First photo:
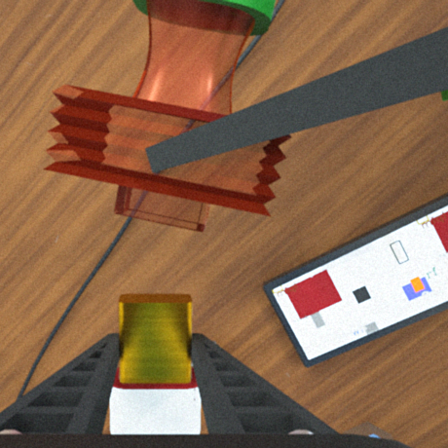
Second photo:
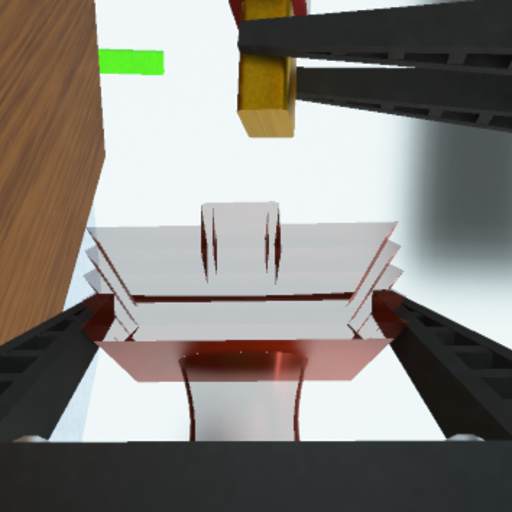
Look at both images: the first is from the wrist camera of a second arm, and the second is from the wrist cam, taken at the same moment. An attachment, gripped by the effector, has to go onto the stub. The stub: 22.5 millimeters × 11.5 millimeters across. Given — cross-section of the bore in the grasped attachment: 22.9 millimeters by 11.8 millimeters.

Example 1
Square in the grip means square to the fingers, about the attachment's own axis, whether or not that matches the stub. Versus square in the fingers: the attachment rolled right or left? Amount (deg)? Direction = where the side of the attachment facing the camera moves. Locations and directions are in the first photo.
0°
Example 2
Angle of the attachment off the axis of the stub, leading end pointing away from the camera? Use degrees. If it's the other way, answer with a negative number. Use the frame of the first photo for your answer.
5
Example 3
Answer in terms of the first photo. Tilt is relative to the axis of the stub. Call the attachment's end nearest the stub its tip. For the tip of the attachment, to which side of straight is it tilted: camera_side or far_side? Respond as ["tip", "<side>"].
["tip", "far_side"]
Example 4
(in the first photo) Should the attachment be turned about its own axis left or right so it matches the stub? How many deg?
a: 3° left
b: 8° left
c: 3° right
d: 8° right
d
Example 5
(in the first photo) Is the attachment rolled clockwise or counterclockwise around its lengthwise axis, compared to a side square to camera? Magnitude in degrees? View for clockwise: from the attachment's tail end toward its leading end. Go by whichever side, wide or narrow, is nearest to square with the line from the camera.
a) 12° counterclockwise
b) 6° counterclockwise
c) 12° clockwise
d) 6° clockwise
d
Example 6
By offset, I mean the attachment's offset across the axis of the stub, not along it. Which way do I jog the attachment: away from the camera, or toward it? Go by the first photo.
toward
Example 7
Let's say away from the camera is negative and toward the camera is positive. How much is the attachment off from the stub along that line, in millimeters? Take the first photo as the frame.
-5.0 mm
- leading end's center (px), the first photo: [161, 219]
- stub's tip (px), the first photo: [155, 298]
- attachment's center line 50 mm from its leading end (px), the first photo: [195, 45]
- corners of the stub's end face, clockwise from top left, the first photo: [120, 293], [190, 293], [192, 302], [117, 302]
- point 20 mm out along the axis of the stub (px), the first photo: [155, 233]
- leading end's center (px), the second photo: [240, 224]
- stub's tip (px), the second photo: [267, 124]
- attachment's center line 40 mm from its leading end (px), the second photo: [243, 404]
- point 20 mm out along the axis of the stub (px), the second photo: [263, 208]
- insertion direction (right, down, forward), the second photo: [0.05, -0.99, 0.16]
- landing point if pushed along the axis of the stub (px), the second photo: [244, 122]
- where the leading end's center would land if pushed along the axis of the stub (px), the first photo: [161, 294]
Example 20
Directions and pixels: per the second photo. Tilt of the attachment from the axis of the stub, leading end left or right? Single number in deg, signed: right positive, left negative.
-3
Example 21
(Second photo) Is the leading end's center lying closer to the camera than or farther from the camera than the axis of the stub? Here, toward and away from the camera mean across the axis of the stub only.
closer
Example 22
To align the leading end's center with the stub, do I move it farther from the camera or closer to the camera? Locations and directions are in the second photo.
farther
